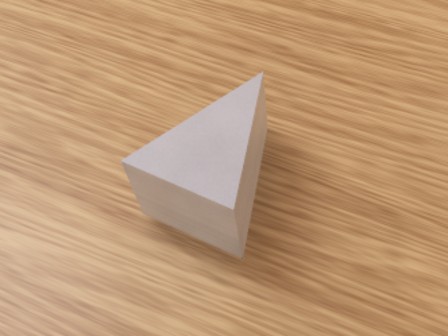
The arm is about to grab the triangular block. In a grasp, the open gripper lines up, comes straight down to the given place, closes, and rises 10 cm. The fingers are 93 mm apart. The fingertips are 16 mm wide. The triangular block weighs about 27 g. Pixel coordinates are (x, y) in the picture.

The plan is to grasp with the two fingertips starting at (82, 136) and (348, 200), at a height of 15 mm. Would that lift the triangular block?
Yes
